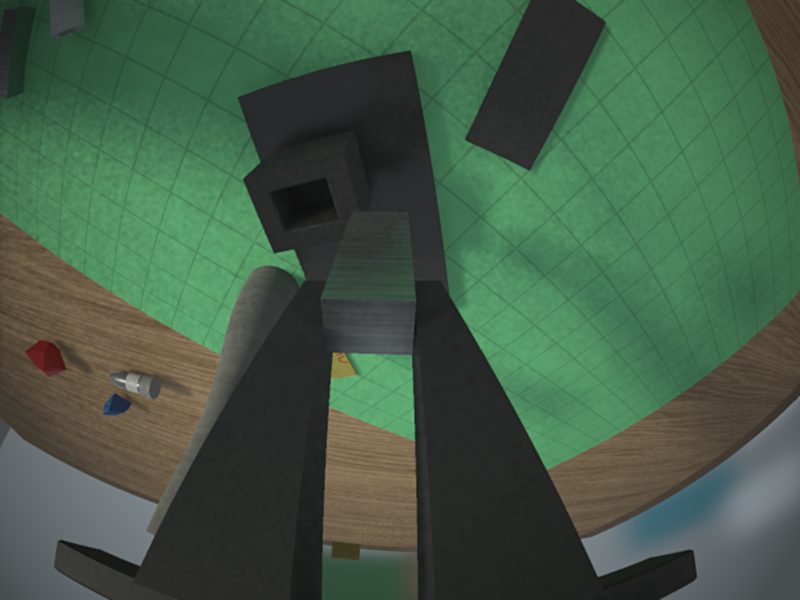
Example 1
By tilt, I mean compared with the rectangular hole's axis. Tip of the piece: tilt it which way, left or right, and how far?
2° to the left

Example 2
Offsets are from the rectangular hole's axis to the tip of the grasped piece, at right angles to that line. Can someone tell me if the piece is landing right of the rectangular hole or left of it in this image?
It's landing right of it.

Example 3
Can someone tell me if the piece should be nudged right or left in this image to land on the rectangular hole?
It should be nudged left.

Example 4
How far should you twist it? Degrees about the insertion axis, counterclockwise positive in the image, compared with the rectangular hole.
+12

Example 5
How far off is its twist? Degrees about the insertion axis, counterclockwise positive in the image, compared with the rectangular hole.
-12

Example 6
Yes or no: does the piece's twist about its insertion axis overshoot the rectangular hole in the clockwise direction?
Yes

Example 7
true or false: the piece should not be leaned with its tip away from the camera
true

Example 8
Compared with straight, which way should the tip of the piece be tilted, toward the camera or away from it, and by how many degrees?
Toward the camera, 7°
